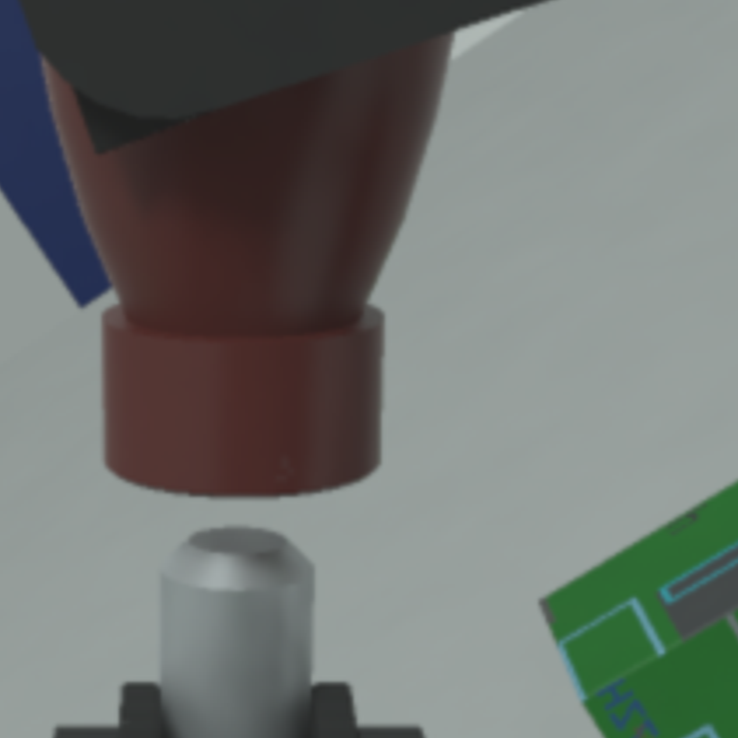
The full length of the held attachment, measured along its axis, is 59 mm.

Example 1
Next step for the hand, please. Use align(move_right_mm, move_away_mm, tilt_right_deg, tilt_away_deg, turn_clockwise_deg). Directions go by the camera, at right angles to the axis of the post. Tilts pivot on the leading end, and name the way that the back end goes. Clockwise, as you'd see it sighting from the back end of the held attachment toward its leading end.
align(-0.2, 0.2, 0, 0, 0)

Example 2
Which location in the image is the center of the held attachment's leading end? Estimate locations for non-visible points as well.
[241, 464]

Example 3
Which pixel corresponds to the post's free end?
[237, 540]

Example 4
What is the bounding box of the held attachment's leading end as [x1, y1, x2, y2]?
[104, 432, 380, 499]

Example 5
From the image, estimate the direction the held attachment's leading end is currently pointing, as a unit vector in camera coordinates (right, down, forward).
[0.00, 0.92, 0.39]

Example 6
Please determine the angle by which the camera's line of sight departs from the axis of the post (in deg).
74°

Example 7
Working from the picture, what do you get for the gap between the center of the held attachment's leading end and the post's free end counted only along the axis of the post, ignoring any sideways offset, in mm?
4.7 mm

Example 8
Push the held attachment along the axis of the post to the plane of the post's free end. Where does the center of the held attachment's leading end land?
[240, 541]

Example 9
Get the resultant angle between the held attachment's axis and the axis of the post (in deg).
0°
